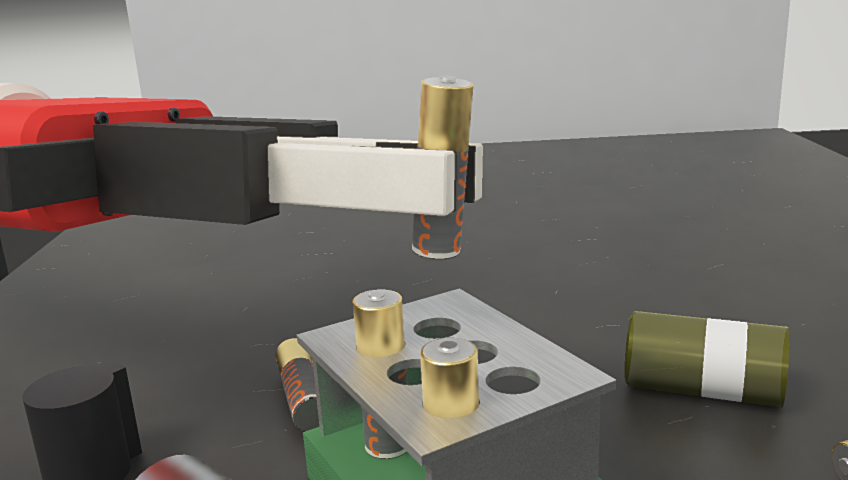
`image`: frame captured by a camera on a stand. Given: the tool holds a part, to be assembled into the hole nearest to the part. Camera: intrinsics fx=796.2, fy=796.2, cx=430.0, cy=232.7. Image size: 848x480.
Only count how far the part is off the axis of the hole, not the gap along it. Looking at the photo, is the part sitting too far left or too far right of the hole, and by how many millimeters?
Too far right, 0.7 mm

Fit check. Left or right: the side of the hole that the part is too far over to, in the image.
Right

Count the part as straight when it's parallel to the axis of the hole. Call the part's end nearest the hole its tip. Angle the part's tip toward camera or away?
toward

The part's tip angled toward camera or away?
away

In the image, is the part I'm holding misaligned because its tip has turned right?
No

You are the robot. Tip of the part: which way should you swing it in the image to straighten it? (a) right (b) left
a
